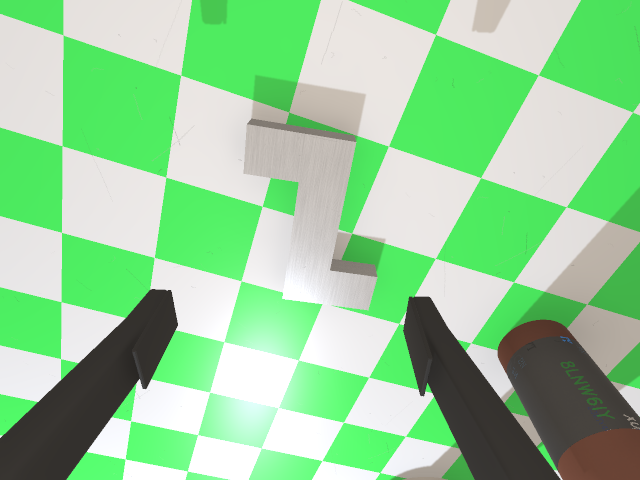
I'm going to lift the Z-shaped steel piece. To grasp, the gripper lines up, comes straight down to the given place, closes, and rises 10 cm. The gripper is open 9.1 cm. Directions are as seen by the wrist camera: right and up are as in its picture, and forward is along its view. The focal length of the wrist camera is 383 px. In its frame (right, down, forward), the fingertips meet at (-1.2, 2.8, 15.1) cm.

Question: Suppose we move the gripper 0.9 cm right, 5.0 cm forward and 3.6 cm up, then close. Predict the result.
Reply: It's held firmly, and lifts cleanly.

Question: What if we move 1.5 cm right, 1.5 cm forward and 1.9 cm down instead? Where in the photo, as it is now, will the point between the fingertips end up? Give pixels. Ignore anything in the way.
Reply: (327, 348)

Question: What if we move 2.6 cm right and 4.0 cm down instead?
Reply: (356, 411)

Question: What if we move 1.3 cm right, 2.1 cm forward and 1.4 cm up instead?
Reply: (322, 270)

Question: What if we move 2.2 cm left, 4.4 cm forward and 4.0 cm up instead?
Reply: (253, 216)
